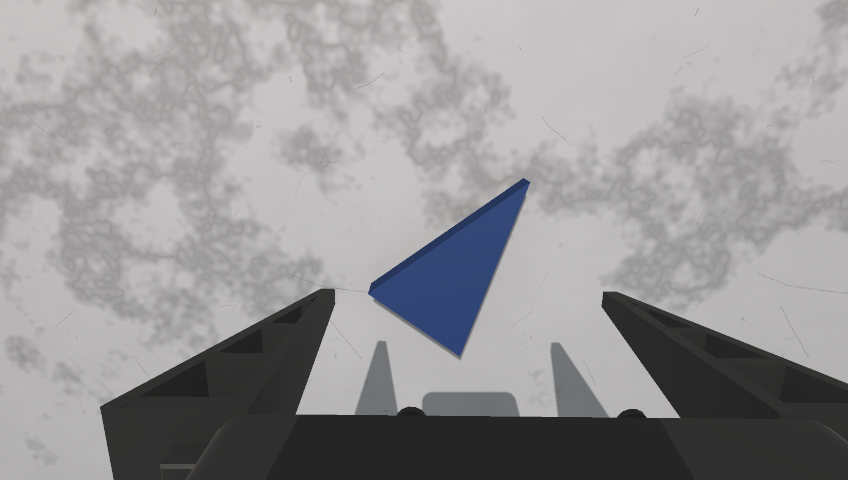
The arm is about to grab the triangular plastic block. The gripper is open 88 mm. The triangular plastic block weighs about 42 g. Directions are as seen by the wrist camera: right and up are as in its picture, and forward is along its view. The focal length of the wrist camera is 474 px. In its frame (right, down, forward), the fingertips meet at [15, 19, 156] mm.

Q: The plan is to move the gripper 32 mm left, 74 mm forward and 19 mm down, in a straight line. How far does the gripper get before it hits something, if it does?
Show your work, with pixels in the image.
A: Path of the gripper's tip: [468, 297] to [389, 318]
Height above the table: 101 mm to 34 mm
Nothing is in the way.
Answer: All the way

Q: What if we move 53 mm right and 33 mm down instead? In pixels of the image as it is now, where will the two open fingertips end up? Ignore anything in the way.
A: [496, 397] and [763, 400]

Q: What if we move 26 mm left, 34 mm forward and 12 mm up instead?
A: [285, 256] and [505, 258]

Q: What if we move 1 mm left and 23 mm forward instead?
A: [343, 288] and [576, 291]

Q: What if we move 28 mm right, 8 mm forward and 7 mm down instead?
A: [418, 313] and [673, 316]
